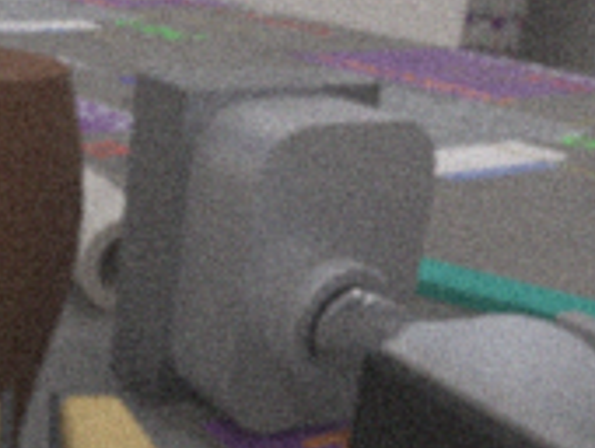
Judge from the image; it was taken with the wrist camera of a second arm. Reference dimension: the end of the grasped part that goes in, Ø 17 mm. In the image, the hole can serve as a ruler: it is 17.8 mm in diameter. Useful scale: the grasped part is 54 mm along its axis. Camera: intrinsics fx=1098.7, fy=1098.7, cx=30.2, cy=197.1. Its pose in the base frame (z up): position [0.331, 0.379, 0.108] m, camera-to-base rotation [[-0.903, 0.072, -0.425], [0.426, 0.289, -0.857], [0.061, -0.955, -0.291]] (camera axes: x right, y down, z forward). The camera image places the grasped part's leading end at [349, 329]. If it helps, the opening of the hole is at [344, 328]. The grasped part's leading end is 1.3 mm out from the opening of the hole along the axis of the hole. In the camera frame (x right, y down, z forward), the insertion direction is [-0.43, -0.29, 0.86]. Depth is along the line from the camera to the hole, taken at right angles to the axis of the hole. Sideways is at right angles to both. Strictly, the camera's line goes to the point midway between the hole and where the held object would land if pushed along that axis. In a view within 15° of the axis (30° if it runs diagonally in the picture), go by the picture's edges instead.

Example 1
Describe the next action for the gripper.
It's lined up and straight, so slide it straight in.
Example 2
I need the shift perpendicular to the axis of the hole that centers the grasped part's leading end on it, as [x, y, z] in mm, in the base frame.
[0.0, 0.0, -0.3]
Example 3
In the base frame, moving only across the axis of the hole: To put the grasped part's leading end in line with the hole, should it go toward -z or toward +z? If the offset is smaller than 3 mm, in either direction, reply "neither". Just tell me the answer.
neither
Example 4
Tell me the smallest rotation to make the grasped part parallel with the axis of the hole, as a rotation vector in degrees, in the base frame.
[0, 0, 0]
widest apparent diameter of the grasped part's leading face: 82 px
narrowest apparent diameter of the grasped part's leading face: 56 px
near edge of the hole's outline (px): [315, 311]
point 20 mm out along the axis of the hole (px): [421, 373]
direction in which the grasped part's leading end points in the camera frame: [-0.43, -0.29, 0.85]
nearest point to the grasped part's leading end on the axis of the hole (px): [348, 331]
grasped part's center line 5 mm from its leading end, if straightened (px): [367, 340]
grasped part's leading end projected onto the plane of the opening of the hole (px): [344, 327]
